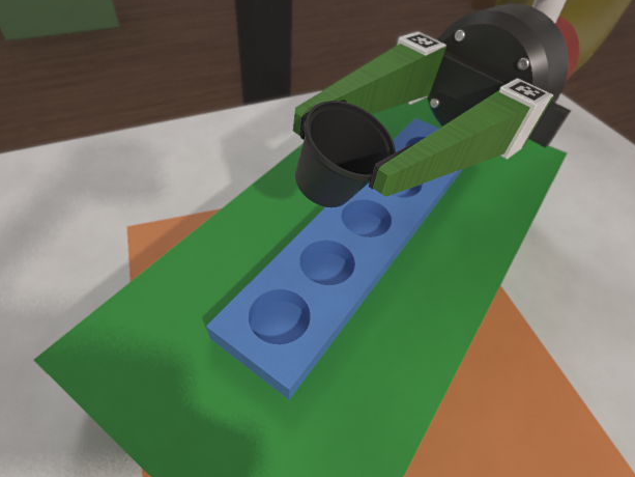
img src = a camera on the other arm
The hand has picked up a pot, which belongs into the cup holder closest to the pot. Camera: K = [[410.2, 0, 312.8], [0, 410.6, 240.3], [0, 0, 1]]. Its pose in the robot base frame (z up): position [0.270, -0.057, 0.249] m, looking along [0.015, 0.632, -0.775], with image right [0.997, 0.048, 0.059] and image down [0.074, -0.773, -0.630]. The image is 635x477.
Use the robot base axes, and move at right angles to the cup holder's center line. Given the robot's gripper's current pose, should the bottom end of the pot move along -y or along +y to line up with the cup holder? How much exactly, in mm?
-y, 2 mm

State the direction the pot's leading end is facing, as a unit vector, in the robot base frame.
[-0.31, 0.11, -0.95]

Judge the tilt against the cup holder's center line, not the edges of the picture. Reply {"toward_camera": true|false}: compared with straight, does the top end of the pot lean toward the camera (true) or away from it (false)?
{"toward_camera": true}

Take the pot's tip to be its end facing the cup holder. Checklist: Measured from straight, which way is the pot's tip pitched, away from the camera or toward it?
The tip is pitched 5.6° away from the camera.

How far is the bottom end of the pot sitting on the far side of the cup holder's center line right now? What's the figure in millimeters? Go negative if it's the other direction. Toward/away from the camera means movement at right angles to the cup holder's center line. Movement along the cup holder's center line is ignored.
2

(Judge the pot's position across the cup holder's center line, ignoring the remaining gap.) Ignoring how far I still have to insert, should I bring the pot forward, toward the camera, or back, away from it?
I should bring it forward.

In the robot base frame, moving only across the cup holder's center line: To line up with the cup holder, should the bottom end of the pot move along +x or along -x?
+x

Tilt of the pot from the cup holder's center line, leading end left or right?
left

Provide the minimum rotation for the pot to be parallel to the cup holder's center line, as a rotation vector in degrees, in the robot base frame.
[-7, -18, 0]

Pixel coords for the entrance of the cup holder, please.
[327, 261]

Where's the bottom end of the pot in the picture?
[324, 181]

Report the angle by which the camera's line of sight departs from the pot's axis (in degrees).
44.5°

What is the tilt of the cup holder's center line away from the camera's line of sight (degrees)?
36.6°

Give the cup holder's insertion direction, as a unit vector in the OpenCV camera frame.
[-0.06, 0.63, 0.77]

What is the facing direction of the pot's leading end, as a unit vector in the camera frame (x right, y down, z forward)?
[-0.36, 0.48, 0.80]

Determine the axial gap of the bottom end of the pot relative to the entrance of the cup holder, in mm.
53 mm

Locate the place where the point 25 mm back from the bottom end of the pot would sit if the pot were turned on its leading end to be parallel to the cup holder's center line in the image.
[329, 132]

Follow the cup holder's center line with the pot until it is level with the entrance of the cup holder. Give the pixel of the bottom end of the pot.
[316, 257]
